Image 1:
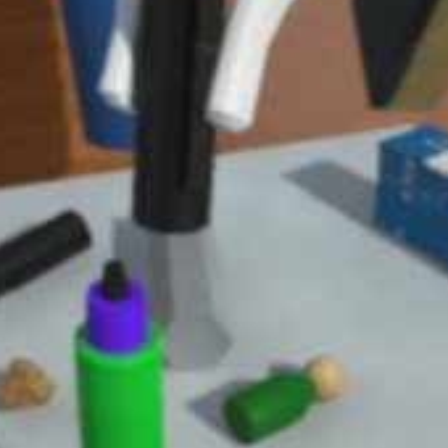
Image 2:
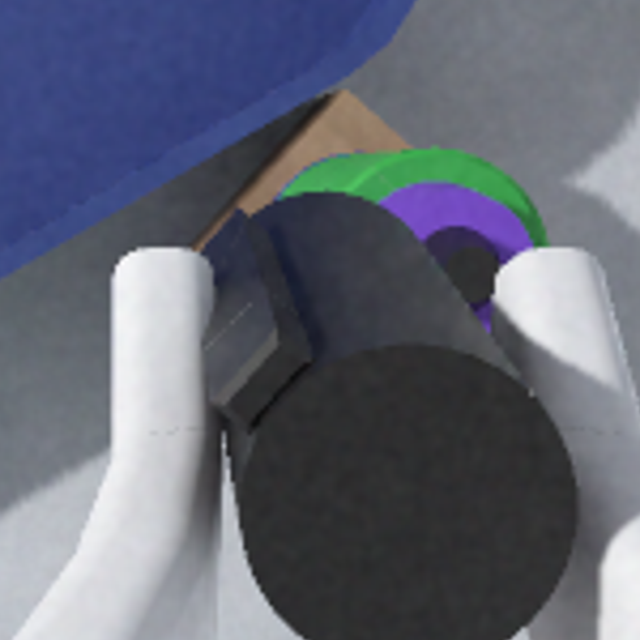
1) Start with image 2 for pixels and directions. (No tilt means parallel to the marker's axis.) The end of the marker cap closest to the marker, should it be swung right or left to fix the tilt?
It should be swung left.
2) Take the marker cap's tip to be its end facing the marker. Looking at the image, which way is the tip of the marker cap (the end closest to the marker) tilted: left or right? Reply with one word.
right
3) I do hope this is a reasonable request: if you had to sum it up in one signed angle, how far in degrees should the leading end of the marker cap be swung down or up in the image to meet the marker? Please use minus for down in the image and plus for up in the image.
-8°
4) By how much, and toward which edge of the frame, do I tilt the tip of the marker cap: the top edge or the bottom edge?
8° toward the bottom edge
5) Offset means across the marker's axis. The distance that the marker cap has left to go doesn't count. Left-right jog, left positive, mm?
-13 mm
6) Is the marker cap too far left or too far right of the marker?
left
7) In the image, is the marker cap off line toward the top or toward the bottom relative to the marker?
Toward the bottom
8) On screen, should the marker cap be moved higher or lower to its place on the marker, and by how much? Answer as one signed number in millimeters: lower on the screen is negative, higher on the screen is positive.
+2 mm
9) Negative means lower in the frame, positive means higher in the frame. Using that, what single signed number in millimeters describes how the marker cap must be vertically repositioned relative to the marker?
+2 mm
